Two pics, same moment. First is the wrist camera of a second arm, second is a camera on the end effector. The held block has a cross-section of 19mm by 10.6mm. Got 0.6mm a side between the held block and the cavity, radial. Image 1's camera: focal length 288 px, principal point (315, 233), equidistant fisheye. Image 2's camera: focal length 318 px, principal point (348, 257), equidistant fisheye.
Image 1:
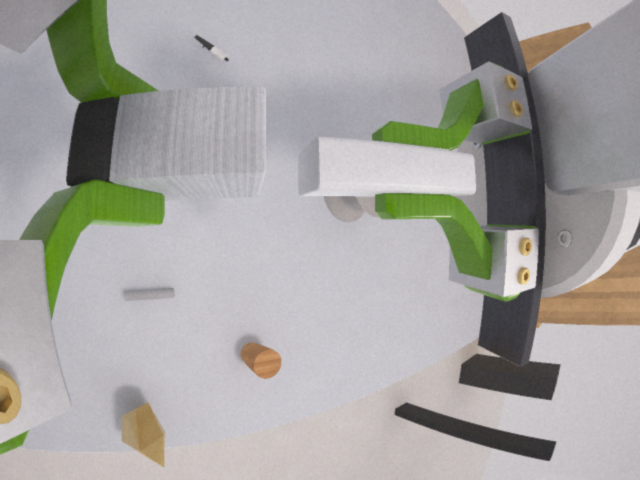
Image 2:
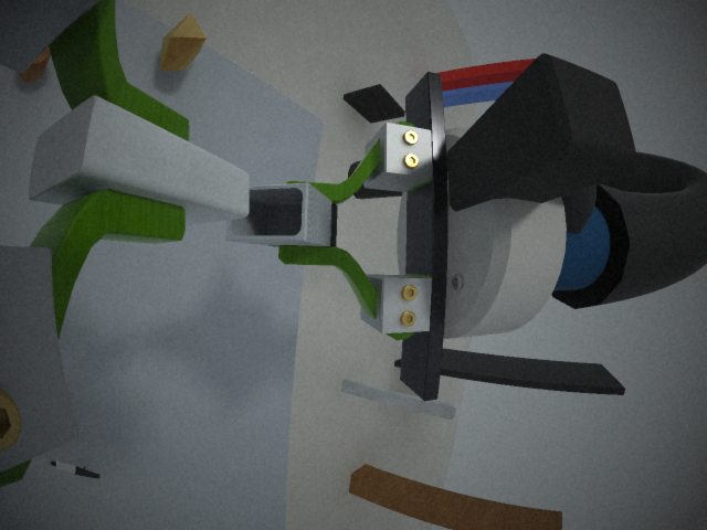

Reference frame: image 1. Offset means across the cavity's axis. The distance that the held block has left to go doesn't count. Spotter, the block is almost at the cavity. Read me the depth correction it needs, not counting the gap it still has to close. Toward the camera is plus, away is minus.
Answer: +7 mm
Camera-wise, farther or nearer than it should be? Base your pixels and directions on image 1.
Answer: Farther
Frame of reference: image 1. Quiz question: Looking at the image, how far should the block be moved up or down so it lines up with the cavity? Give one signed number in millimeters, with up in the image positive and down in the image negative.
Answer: +4 mm
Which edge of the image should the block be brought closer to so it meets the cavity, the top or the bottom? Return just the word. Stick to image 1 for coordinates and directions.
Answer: top
